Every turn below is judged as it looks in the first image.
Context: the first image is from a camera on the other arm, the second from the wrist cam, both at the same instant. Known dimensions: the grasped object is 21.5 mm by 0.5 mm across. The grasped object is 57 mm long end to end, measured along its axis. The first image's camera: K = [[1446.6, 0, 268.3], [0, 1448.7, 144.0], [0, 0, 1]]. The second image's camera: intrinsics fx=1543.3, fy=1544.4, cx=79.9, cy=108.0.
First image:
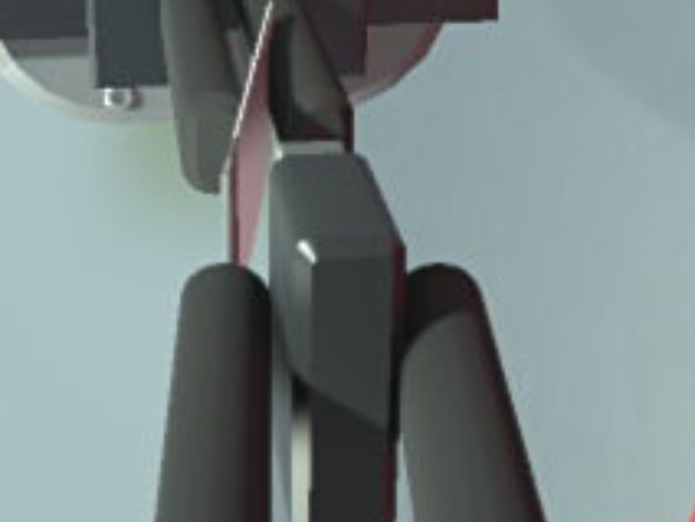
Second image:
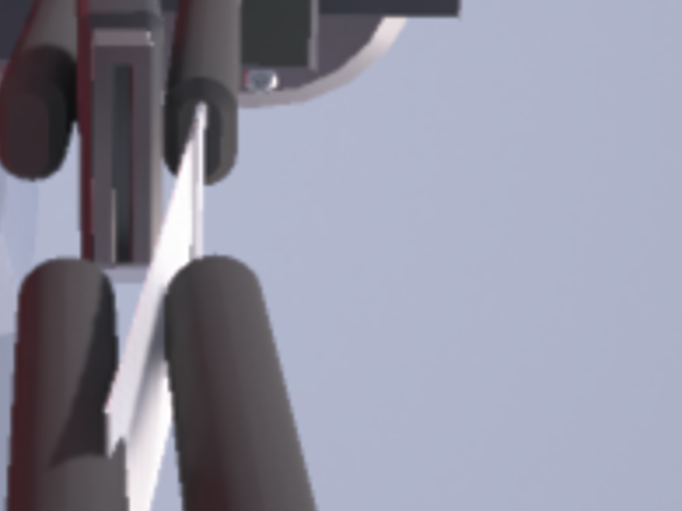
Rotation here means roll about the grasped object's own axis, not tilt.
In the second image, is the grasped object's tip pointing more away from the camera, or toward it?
Away

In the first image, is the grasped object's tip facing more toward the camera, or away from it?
Toward
